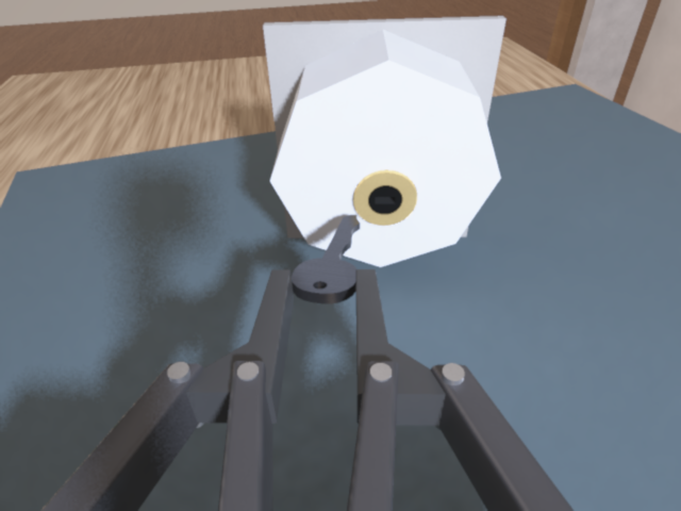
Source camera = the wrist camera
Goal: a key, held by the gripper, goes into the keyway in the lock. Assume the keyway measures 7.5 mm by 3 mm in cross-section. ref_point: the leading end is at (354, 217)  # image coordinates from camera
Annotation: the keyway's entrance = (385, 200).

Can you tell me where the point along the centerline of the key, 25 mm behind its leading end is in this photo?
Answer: (339, 249)

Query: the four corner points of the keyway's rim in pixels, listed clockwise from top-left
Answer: (375, 196), (395, 196), (395, 203), (375, 203)

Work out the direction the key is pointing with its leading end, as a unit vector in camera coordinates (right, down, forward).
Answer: [0.23, -0.48, 0.84]

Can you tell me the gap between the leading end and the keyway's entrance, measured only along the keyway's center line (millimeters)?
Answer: 6.5

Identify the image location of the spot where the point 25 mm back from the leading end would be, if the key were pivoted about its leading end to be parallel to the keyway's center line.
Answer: (354, 261)

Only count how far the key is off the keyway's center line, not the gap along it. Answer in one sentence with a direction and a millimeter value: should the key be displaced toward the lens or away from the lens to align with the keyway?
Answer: It should be displaced 2.5 mm toward the lens.

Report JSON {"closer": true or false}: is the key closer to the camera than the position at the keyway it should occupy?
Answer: {"closer": false}

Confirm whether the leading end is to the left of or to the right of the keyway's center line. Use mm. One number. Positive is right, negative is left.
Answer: -11.8

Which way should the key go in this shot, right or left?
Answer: It should go right.

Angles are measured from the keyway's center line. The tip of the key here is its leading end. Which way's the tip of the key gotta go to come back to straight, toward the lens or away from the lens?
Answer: Toward

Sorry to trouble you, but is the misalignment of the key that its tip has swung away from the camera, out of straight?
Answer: Yes

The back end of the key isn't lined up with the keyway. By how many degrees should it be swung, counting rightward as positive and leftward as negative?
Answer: +10.7°

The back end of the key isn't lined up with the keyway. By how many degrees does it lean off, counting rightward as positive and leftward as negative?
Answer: -10.7°
